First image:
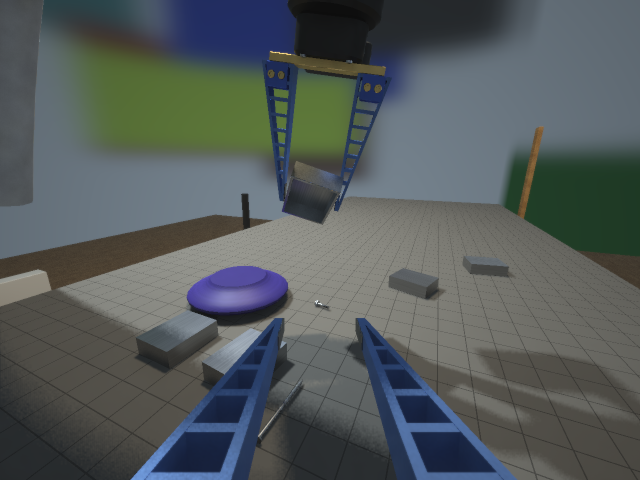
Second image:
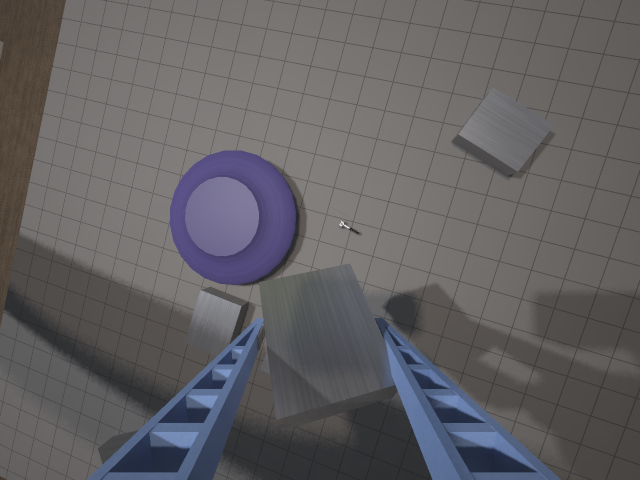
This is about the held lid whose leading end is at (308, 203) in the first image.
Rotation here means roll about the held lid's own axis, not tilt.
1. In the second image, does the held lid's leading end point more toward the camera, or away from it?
away
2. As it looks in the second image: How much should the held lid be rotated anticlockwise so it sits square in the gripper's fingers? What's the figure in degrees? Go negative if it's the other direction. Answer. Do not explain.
-14.2
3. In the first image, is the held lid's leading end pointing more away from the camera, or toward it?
toward
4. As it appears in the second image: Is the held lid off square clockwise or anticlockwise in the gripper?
anticlockwise
